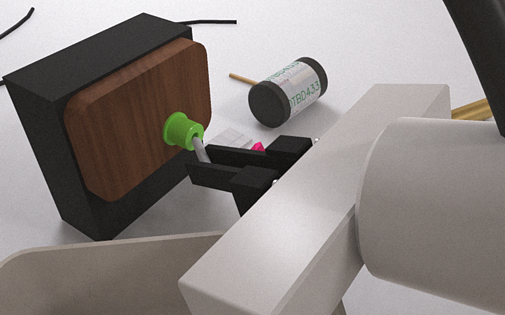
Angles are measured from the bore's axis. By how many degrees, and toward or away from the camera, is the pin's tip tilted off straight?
24 degrees, away from the camera.
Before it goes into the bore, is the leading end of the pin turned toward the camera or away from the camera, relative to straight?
away
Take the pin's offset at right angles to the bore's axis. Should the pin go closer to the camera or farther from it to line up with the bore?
Farther
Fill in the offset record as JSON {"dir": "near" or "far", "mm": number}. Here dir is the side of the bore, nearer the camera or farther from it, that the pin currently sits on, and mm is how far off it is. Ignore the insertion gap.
{"dir": "near", "mm": 2.9}
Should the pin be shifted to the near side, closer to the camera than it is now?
No
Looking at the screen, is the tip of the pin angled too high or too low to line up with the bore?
Too high
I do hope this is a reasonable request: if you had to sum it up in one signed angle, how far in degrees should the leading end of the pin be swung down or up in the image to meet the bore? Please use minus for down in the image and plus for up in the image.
-26°
